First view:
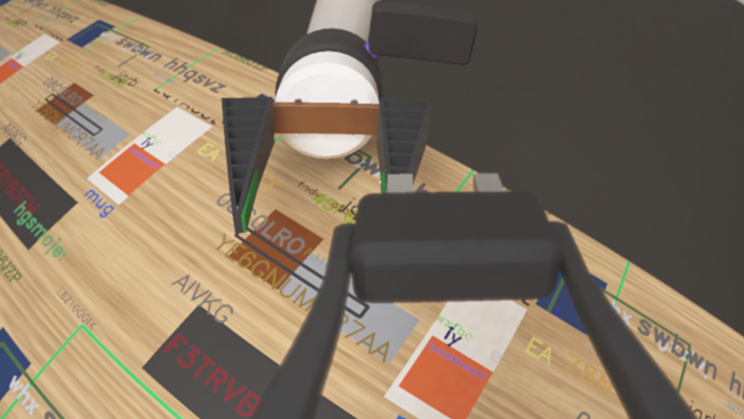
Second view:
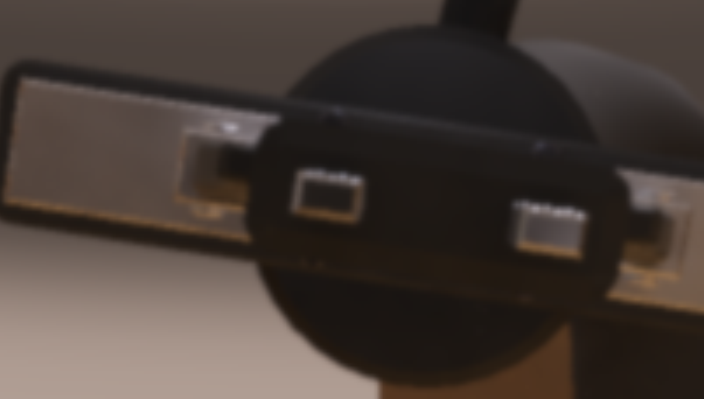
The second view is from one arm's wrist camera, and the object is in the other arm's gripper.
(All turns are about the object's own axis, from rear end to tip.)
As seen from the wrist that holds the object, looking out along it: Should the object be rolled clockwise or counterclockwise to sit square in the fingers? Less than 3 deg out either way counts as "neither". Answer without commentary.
neither
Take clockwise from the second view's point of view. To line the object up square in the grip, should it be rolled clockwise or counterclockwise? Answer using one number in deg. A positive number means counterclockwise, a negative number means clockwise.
0
